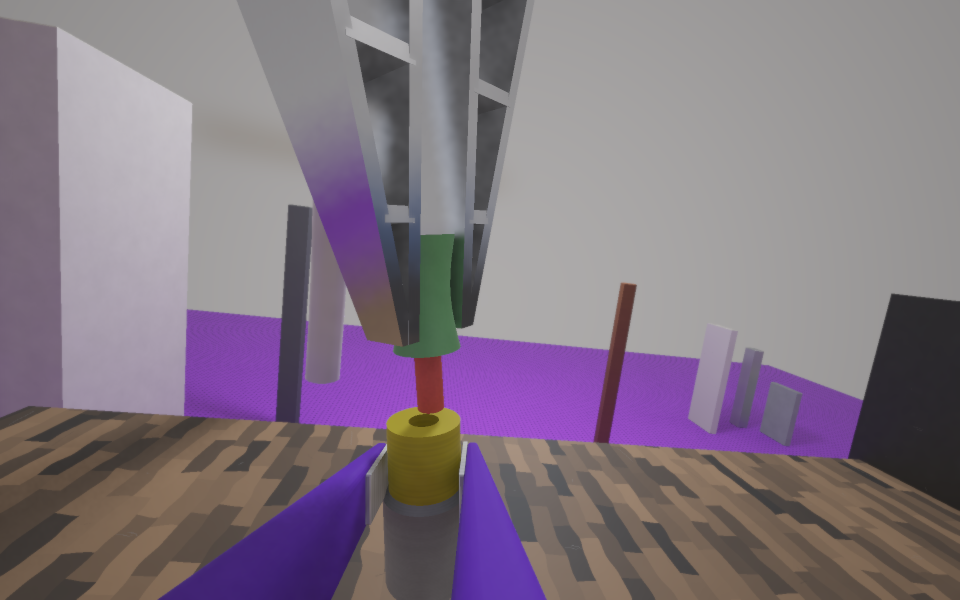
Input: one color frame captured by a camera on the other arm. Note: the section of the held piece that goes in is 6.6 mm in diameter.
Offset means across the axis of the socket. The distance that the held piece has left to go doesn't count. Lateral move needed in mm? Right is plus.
-1.8 mm

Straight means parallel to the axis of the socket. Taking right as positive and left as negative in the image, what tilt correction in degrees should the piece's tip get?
-2°

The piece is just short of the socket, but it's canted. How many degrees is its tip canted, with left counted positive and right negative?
-2°

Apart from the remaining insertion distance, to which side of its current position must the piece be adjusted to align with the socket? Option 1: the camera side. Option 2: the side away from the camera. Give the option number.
1

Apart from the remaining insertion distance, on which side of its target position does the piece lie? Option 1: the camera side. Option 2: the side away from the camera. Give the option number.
2
